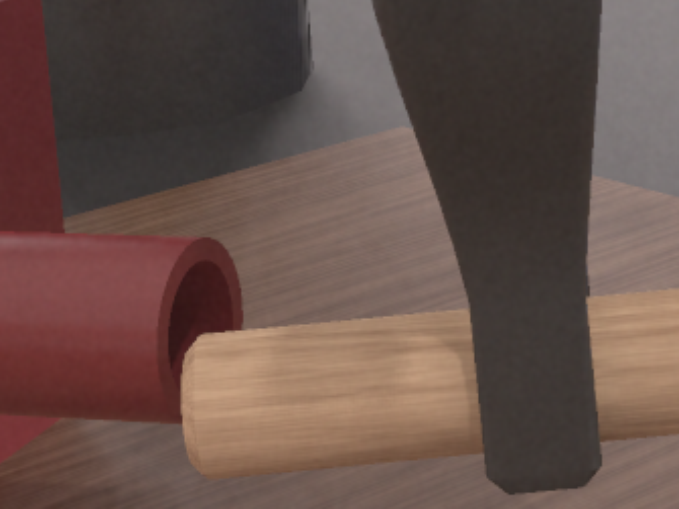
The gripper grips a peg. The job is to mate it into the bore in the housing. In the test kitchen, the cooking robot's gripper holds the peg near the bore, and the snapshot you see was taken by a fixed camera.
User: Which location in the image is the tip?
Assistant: (191, 407)
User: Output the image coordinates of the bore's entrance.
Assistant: (201, 330)
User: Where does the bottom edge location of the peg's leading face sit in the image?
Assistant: (194, 466)
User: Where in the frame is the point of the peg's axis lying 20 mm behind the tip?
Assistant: (408, 387)
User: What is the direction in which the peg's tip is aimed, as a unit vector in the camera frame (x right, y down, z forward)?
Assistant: [-1.00, 0.09, -0.02]
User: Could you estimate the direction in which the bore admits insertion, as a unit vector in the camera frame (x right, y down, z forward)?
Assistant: [-0.95, 0.03, 0.30]
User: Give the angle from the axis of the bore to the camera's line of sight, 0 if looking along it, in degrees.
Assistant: 62.8
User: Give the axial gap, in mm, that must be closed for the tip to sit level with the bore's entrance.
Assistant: 3.5 mm
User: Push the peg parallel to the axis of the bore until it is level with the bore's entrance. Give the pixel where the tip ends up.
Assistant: (157, 406)
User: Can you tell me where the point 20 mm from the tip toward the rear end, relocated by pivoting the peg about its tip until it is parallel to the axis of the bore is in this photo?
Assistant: (392, 418)
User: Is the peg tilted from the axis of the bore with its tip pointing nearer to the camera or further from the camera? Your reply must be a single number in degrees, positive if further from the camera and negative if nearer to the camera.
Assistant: -17.0
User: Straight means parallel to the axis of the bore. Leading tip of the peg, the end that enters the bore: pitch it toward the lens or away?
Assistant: Away
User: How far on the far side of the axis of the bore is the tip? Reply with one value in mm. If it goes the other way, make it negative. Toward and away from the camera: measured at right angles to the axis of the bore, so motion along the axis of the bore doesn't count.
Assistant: -7.4
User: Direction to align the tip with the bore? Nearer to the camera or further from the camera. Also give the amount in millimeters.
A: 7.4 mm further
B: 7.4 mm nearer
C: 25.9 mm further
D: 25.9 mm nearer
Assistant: A
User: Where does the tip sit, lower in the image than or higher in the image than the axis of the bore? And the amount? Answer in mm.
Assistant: 7.1 mm lower
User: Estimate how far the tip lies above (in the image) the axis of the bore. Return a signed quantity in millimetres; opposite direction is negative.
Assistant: -7.1
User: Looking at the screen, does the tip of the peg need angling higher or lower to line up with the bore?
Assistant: Higher
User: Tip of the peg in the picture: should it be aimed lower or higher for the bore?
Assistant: higher
